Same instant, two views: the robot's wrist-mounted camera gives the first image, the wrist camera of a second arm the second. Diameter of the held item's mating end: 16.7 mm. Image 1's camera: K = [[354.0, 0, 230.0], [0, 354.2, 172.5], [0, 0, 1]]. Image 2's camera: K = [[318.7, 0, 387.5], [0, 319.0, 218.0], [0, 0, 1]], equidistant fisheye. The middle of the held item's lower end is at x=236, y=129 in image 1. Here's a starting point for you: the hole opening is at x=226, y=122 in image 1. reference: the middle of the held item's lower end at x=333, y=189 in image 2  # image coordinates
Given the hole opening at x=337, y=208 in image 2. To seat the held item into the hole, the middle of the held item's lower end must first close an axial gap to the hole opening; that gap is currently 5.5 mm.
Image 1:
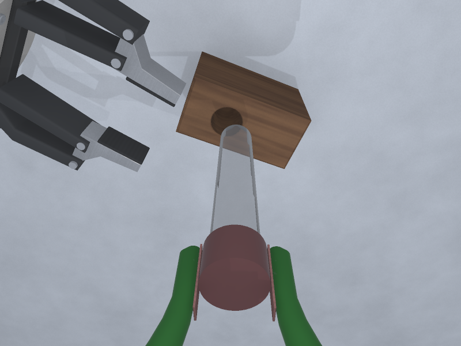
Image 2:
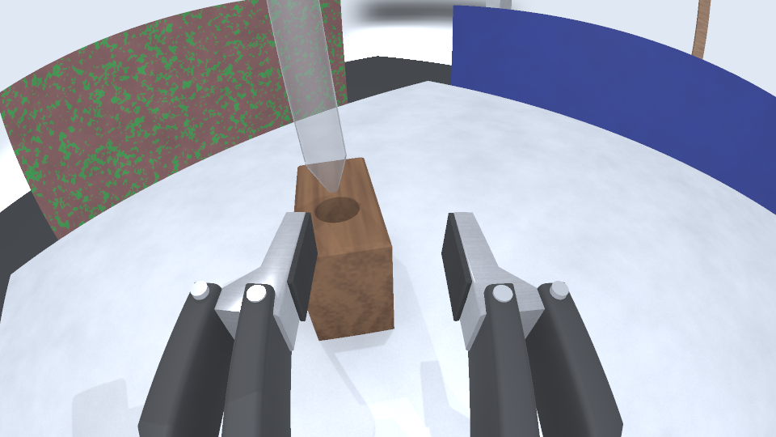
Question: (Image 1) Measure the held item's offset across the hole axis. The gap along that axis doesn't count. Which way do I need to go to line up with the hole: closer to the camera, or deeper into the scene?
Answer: Closer to the camera.
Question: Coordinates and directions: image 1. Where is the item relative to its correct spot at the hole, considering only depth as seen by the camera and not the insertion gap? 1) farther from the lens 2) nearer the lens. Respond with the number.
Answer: 1
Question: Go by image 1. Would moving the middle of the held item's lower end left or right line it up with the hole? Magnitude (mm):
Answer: 5.5 mm left
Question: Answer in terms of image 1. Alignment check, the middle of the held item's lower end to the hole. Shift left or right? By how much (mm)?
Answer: 5.5 mm left
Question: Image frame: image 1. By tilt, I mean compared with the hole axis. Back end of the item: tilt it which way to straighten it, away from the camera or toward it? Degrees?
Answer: Away from the camera, 5.1°
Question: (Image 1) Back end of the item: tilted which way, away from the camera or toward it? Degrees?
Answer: Toward the camera, 5.1°
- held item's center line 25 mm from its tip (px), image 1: x=235, y=146
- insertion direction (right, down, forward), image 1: [0.01, -0.55, 0.84]
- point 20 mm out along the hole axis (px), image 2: x=331, y=164
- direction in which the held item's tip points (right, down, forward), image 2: [0.10, 0.76, 0.64]
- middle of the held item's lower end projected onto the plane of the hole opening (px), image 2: x=334, y=200
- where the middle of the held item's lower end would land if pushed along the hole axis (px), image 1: x=236, y=124
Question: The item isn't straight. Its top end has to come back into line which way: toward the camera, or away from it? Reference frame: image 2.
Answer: away
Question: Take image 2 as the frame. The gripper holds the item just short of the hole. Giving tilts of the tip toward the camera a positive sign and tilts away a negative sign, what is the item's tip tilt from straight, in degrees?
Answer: -2.0°
